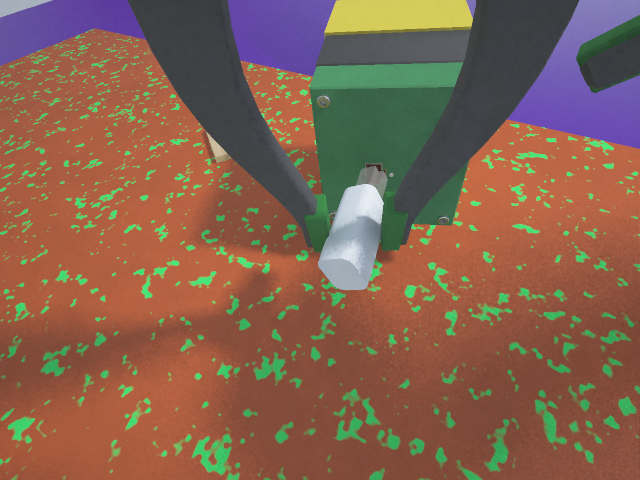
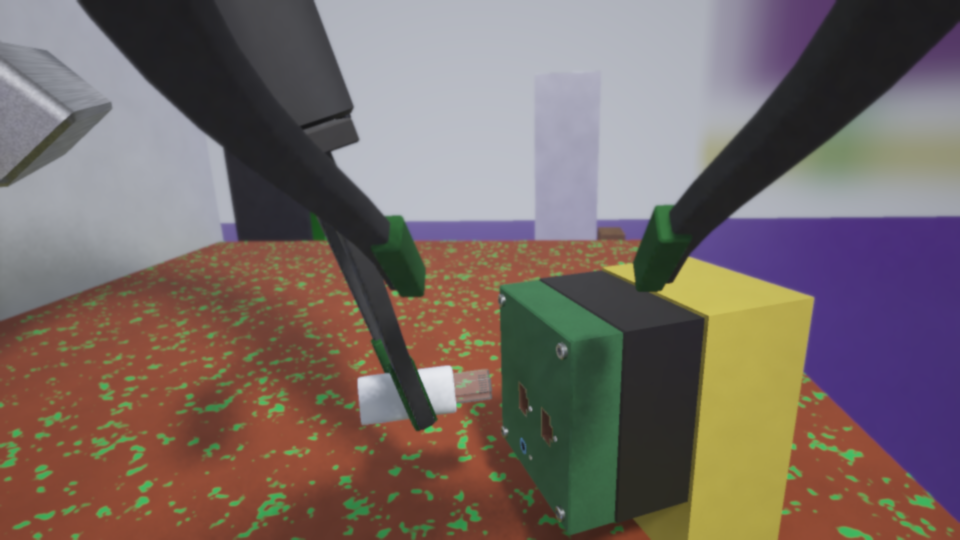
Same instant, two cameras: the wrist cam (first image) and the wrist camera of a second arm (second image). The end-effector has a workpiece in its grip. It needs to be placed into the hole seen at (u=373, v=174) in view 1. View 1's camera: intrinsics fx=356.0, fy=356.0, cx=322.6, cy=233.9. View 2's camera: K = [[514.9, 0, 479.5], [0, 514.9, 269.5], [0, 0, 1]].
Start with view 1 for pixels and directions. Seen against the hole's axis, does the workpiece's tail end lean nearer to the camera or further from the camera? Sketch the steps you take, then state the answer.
If it were straight, the workpiece would be seen about 40° from end-on
It's seen about 42° from end-on
Its tail end leans 42 - 40 = 2° further from the camera, so its tip points nearer to the camera
=> Further
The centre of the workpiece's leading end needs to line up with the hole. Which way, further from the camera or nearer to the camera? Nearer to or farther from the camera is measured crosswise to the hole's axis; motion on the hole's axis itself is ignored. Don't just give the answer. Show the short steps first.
View 1: tip at [373, 177], hole at [373, 174]
View 2: tip at [489, 383], hole at [522, 399]
Let g be the gap along the axis, d the offset away from view 1's camera, and s the offset to the right in view 1
s ≈ 0.3 mm
In view 1 it looks 1.2 mm out along the axis: 0.63 g + 0.78 d = 1.2
In view 2 it looks 12.0 mm out along the axis: 0.94 g + 0.19 d - 0.28 s = 12.0
Solving: g = 15.0 mm, d = -10.6 mm
=> Further
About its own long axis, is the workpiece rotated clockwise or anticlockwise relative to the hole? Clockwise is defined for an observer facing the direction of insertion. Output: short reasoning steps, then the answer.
Across its tip, its midline runs from [364, 179] to [383, 175]
Matched to the hole, that would run from [363, 176] to [384, 178]
So it's rolled about 24° anticlockwise
=> Anticlockwise
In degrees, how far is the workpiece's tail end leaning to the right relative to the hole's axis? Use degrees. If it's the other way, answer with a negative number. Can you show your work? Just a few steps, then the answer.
Tip at [373, 177]
50 mm back along its center line: [343, 271]
If it were straight, that would be at [366, 272]
The difference has a component of 22.6 px to the left
At about 2.94 px/mm, that's 22.6 / 2.94 = 7.7 mm
Its tail end leans asin(7.7 / 50) = 9° that way, so its tip points to the right
=> -9
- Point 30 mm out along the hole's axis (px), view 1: [369, 219]
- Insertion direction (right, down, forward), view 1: [0.14, -0.75, 0.65]
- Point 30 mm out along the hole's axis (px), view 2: [454, 413]
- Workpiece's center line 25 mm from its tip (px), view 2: [428, 391]
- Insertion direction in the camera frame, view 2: [0.95, -0.12, 0.30]
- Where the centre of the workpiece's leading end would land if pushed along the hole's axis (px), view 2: [523, 377]
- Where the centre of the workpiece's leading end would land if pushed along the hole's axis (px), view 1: [375, 156]
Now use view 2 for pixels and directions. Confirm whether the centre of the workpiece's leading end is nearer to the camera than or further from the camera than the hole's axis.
Nearer
